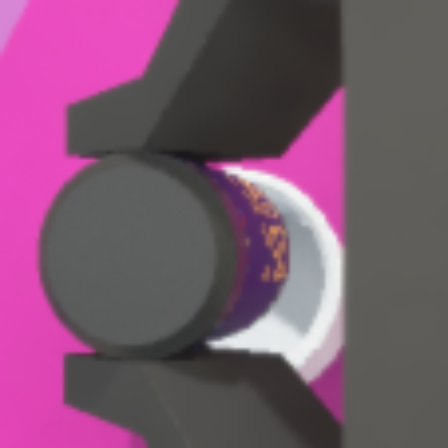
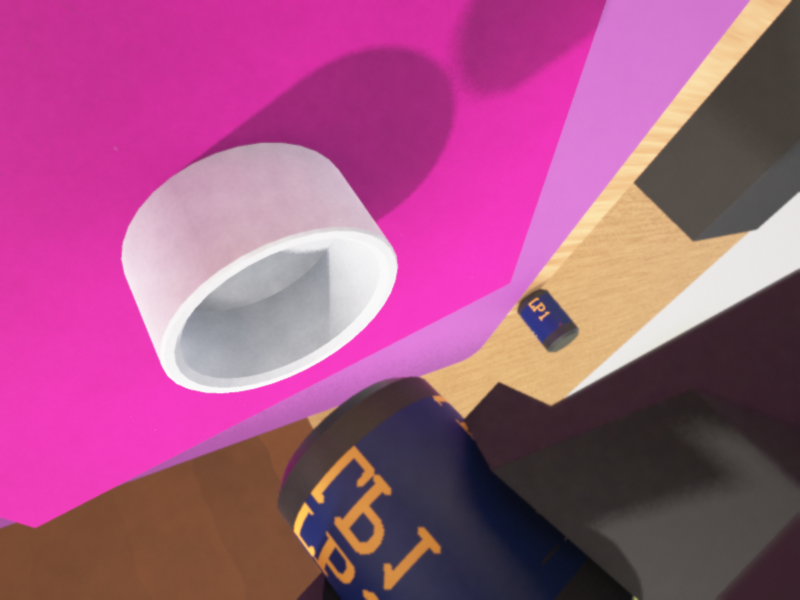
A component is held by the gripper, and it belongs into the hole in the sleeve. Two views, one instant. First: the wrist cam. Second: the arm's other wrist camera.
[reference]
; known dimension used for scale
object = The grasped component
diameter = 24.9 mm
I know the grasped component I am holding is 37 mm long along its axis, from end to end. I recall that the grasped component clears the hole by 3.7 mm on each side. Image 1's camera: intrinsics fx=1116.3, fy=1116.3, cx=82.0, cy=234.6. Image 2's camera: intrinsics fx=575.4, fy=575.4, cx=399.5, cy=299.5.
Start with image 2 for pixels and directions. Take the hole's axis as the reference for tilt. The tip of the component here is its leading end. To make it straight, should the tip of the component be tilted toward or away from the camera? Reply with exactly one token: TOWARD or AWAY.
TOWARD

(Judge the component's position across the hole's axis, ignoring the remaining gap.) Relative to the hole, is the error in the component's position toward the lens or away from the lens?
Toward the lens

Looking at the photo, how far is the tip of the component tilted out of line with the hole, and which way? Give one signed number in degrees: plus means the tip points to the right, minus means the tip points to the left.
-11°

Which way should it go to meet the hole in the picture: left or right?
Right

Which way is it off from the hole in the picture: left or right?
Left
